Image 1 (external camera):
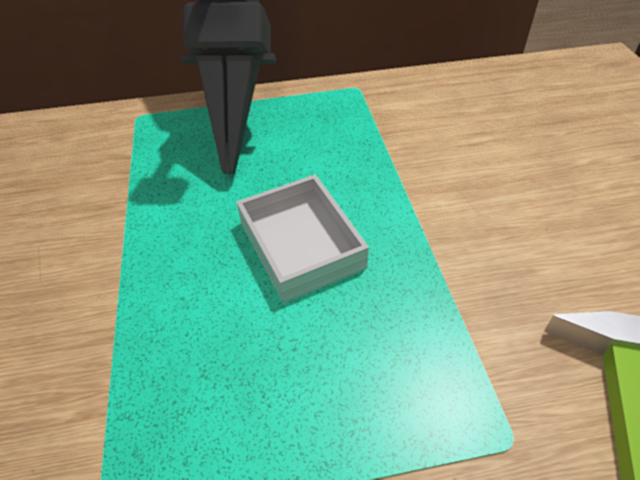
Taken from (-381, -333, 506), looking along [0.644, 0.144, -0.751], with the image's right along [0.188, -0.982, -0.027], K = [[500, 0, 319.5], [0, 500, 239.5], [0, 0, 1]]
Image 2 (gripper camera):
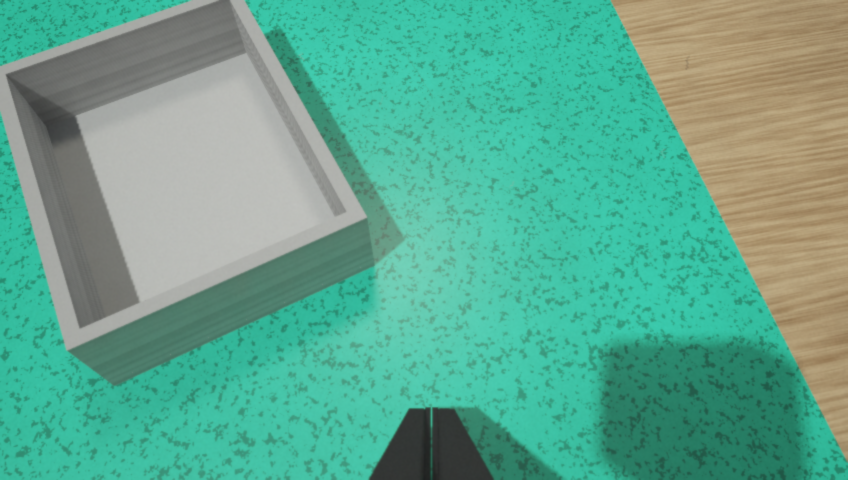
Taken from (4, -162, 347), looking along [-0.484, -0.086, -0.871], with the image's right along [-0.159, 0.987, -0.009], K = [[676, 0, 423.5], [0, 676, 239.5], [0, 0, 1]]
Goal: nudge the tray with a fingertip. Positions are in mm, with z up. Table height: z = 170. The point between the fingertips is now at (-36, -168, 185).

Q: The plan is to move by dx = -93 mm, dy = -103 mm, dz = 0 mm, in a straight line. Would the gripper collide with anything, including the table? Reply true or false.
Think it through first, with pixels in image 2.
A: Path of the gripper's tip: (431, 427) to (157, 85)
Height above the table: 15 mm to 15 mm
After 49 mm, a finger hits the tray at (293, 263).
Answer: true
